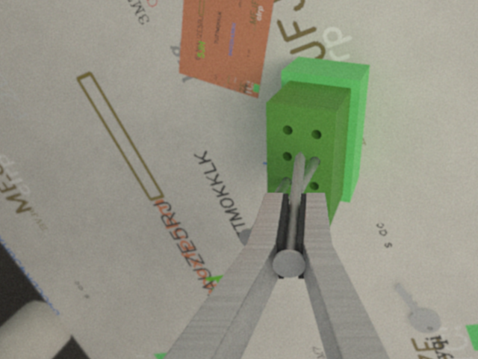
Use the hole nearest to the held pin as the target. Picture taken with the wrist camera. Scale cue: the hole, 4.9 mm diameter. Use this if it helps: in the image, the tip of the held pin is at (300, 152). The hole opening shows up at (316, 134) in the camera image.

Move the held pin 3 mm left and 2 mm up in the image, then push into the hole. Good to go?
Not yet. That move goes the wrong way. Tilt the held pin's rear end 14 degrees left, pivoting on its leading end. Shift the held pin 3 mm right and 2 mm up in the image. Then guide it straight in.
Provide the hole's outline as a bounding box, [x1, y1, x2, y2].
[311, 129, 321, 139]
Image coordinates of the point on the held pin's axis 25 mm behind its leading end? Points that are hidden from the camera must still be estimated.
(297, 181)
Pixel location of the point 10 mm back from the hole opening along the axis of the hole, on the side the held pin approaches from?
(310, 143)
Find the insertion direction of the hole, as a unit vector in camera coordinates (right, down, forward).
[0.25, -0.43, 0.87]
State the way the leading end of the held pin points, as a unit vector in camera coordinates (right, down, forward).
[0.00, -0.44, 0.90]
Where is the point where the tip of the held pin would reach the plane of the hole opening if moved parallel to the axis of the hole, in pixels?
(310, 137)
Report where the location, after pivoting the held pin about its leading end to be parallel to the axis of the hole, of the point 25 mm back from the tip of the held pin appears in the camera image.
(281, 180)
